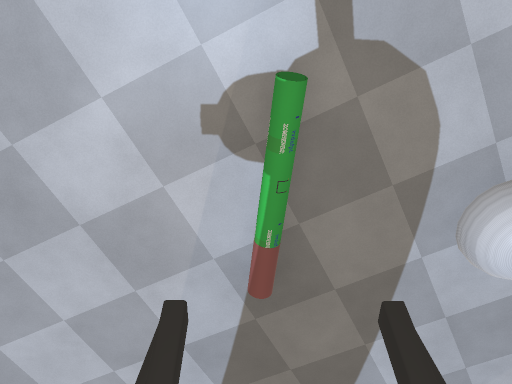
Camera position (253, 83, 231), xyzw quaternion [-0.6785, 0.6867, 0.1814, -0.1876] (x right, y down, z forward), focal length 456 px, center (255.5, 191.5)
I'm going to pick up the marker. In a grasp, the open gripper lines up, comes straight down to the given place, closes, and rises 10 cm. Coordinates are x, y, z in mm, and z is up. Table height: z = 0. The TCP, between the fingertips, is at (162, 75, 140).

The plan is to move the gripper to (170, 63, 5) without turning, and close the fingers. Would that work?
Yes.

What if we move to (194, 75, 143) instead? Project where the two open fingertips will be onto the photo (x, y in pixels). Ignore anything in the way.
(174, 219) and (399, 221)

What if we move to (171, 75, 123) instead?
(192, 247) and (368, 248)

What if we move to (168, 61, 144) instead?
(239, 305) and (440, 306)
